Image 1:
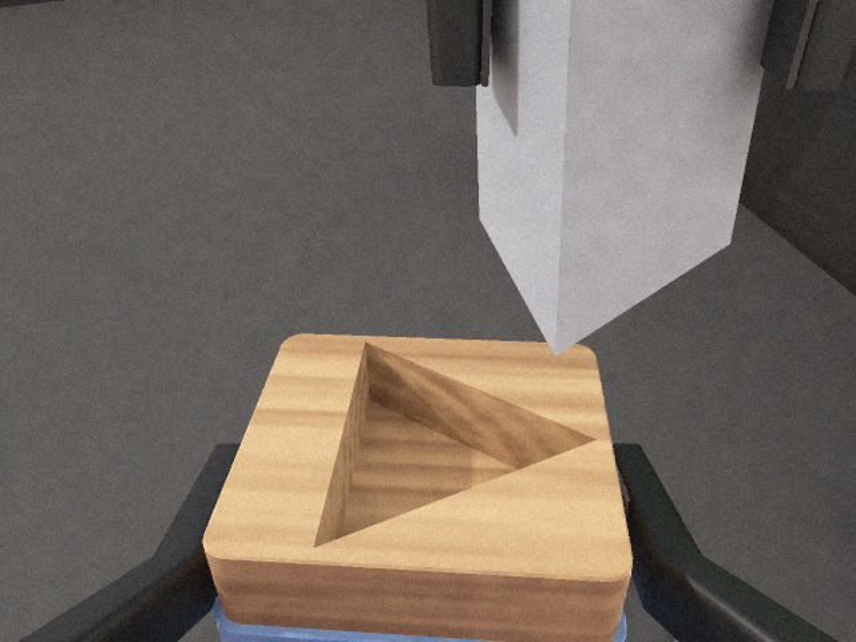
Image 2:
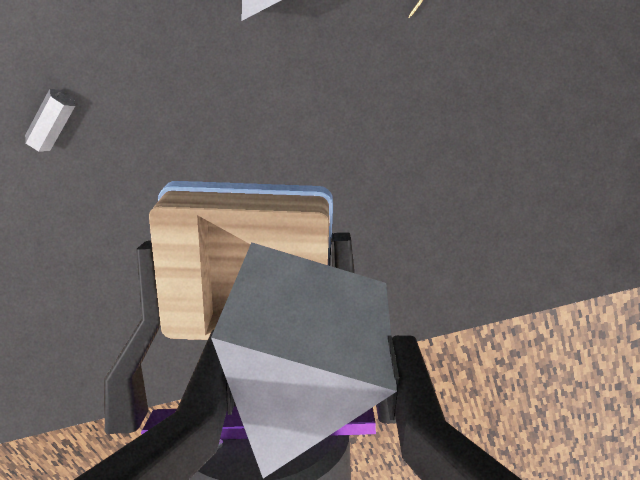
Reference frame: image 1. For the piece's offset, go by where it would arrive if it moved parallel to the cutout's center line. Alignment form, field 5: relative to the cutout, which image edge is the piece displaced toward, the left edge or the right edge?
Right edge

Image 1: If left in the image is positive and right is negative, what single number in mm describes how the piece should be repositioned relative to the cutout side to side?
+25 mm

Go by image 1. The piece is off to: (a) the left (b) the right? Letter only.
b

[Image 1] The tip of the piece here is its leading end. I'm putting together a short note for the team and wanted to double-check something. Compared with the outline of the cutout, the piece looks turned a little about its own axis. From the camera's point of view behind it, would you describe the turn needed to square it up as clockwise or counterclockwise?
Clockwise

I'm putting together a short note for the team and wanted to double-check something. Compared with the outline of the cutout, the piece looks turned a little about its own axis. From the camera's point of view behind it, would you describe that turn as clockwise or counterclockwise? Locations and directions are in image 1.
Counterclockwise

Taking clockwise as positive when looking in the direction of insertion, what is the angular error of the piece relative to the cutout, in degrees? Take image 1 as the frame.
-15°

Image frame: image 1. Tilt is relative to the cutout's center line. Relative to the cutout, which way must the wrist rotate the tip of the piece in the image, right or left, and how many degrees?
Left, 3 degrees

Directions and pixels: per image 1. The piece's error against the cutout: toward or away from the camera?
Away

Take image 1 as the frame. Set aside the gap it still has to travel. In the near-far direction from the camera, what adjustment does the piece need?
Move it nearer the camera.
